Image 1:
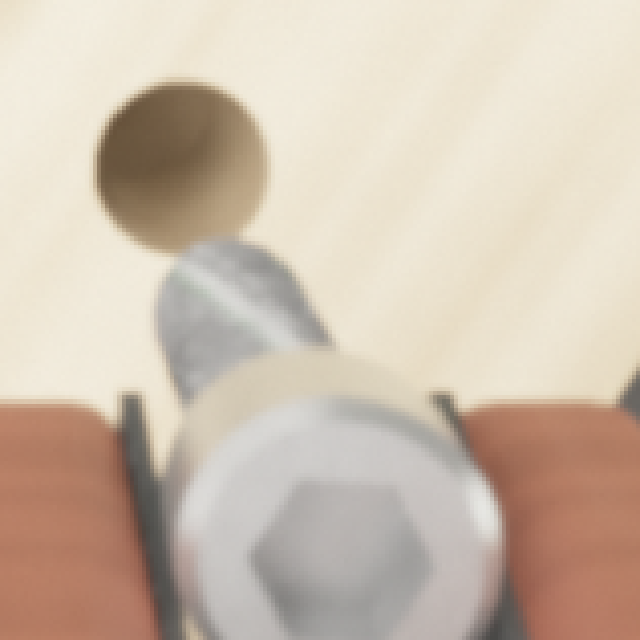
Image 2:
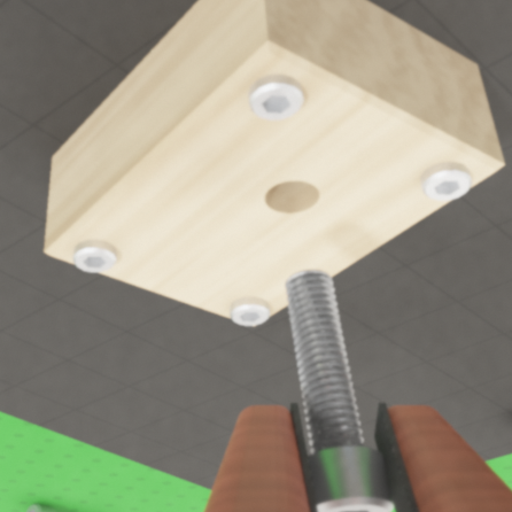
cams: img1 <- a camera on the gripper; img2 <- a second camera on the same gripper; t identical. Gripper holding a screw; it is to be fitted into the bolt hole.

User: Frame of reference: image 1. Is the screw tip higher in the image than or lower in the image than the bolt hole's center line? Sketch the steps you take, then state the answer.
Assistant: Tip at (229, 313), bolt hole at (182, 168)
Gap along the axis ≈ 14.6 mm
Pushed straight in, it lands at (169, 228)
Its miss has a component of 59.9 px toward the bottom of the picture
Scale that way ≈ 24.03 px/mm
Offset = 59.9 / 24.03 = 2.5 mm
=> lower
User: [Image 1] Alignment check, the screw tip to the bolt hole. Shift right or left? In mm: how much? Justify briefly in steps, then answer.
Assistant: Tip at (229, 313), bolt hole at (182, 168)
Gap along the axis ≈ 14.6 mm
Pushed straight in, it lands at (169, 228)
Its miss has a component of 11.7 px left
Scale that way ≈ 24.05 px/mm
Offset = 11.7 / 24.05 = 0.5 mm
=> right, 0.5 mm
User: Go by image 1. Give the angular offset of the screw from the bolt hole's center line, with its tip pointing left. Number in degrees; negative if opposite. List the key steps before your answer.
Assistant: Tip at (229, 313)
20 mm back along its center line: (299, 469)
If it were straight, that would be at (336, 468)
The difference has a component of 37.4 px left
At about 31.98 px/mm, that's 37.4 / 31.98 = 1.2 mm
Its rear end leans asin(1.2 / 20) = 3° that way, so its tip points right
=> -3
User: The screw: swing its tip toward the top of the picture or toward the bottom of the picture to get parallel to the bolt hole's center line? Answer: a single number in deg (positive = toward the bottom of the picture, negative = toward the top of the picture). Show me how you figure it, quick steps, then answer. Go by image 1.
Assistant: Tip at (229, 313)
20 mm back along its center line: (299, 469)
If it were straight, that would be at (336, 468)
The difference has a component of 1.4 px toward the bottom of the picture
At about 31.85 px/mm, that's 1.4 / 31.85 = 0.0 mm
Its rear end leans asin(0.0 / 20) = 0° that way
=> 0
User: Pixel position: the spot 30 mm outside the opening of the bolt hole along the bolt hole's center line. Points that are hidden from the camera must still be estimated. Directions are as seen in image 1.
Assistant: (323, 351)
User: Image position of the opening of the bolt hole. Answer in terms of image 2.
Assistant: (292, 197)
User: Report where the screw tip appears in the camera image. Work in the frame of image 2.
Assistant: (307, 280)
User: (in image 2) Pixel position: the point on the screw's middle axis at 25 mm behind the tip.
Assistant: (342, 478)
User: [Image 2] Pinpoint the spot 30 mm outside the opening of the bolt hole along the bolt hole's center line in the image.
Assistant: (313, 405)
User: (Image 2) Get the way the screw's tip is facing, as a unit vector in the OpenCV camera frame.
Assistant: [-0.06, -0.80, 0.60]
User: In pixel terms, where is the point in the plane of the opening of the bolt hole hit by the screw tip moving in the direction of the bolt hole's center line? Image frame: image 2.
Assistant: (297, 186)
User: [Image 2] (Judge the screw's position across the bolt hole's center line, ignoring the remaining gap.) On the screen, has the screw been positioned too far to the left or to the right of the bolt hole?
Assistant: It has been positioned too far to the right.
